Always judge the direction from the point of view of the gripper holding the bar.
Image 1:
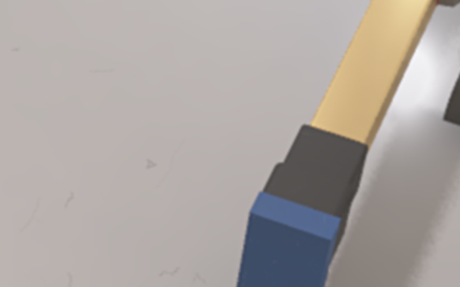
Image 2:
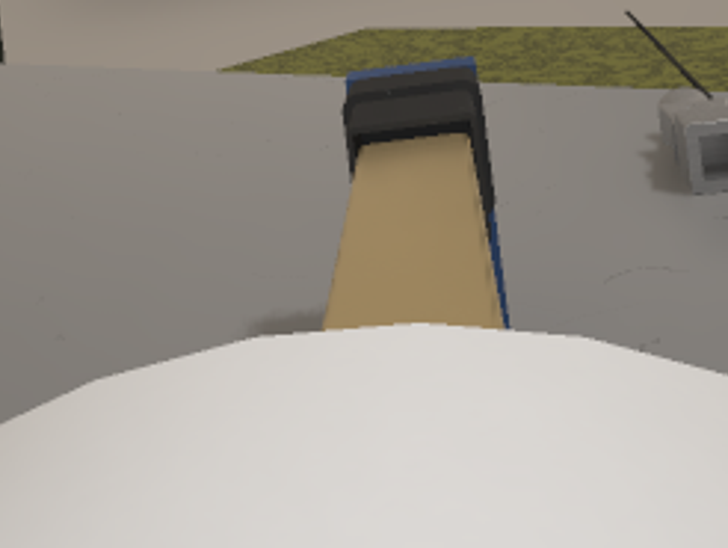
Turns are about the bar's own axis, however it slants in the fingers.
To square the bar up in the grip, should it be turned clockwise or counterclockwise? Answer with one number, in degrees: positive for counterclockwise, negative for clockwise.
-7
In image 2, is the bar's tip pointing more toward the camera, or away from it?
Away
